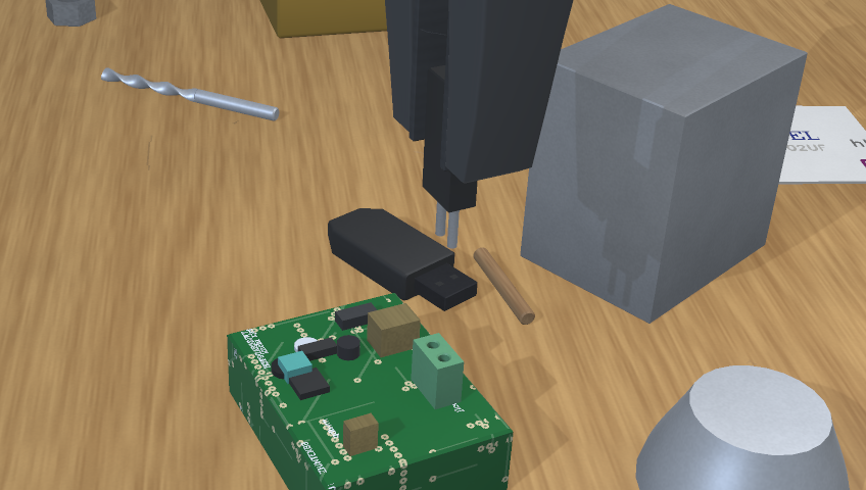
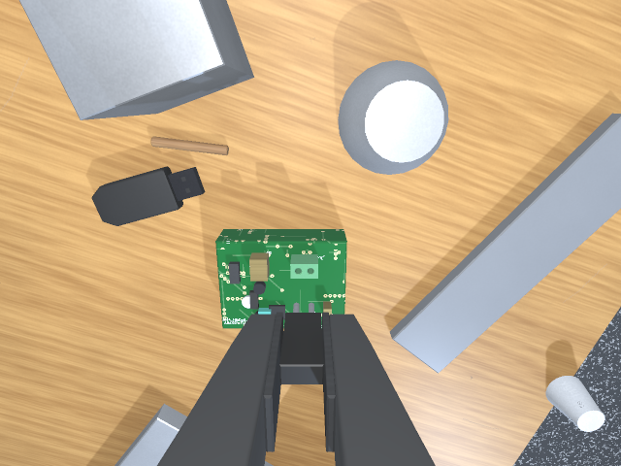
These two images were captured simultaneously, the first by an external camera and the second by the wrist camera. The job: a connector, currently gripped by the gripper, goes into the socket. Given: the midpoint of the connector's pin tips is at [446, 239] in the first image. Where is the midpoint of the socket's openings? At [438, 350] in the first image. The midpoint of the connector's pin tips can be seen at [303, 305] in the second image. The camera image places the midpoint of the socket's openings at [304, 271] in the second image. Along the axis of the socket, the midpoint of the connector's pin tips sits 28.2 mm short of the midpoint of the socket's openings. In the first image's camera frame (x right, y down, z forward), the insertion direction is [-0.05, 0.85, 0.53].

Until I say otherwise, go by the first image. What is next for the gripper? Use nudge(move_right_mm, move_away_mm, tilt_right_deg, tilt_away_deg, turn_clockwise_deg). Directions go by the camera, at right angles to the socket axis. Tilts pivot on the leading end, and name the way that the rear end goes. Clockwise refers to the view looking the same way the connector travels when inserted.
nudge(-0.1, 0.2, 0, 0, 0)
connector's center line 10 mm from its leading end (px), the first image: [448, 197]
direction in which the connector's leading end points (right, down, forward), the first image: [-0.05, 0.85, 0.53]
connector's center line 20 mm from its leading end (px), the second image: [302, 338]
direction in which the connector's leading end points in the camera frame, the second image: [0.00, -0.32, 0.95]
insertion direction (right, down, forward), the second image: [0.00, -0.32, 0.95]
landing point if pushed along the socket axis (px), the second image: [304, 271]
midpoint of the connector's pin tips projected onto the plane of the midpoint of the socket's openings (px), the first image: [438, 351]
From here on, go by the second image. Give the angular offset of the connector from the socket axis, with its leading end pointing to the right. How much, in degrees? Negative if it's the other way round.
0
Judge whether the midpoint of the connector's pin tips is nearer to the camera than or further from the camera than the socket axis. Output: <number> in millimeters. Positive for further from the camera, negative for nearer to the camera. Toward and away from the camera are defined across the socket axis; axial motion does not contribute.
0.0
